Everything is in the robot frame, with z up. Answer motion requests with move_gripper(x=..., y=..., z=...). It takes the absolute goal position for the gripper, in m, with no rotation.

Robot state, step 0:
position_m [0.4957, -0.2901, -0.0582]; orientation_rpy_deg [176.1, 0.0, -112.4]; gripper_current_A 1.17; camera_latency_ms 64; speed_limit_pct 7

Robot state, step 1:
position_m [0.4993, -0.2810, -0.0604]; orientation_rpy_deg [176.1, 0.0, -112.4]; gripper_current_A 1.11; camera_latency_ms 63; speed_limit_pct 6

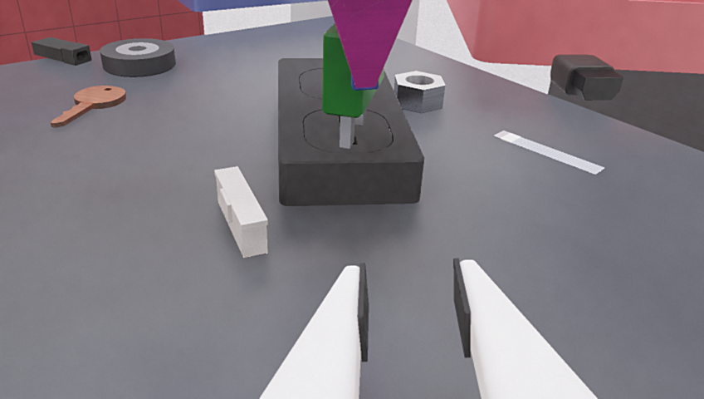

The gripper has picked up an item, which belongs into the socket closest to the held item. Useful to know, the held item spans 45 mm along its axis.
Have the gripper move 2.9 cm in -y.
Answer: move_gripper(x=0.4993, y=-0.3100, z=-0.0604)
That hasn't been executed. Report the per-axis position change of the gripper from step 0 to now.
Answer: [0.0036, 0.0091, -0.0022]
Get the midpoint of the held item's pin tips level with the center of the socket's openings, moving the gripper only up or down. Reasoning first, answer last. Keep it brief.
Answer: Now at [0.4993, -0.2810, -0.0604]
Move by [0.0000, 0.0000, -0.0063]
x: 0.4993 + 0.0000 = 0.4993
y: -0.2810 + 0.0000 = -0.2810
z: -0.0604 - 0.0063 = -0.0667
=> move_gripper(x=0.4993, y=-0.2810, z=-0.0667)
